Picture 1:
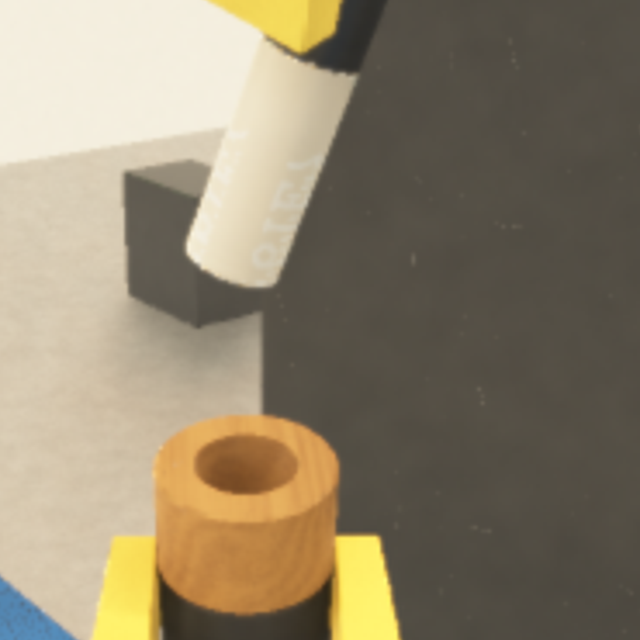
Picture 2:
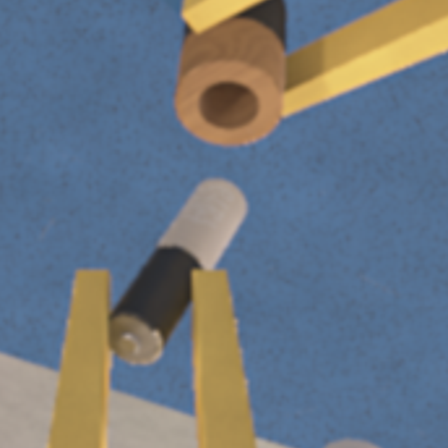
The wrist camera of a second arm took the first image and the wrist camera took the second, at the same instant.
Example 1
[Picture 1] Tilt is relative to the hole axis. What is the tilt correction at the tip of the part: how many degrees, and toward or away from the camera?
5° away from the camera

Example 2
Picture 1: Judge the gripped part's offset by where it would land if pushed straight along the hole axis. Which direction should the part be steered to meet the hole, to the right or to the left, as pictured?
It should be steered to the right.

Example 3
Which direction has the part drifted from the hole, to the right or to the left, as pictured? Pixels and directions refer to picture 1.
It has drifted to the left.

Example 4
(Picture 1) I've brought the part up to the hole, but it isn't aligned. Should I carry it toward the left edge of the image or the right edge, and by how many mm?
The right edge, 2 mm

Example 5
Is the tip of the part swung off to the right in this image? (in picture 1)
No.

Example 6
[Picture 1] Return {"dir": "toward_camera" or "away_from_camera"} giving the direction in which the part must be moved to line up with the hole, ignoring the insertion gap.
{"dir": "toward_camera"}

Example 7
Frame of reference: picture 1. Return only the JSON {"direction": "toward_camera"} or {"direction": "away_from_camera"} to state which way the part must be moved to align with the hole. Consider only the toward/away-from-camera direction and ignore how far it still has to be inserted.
{"direction": "toward_camera"}

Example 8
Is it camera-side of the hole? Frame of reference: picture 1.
No.
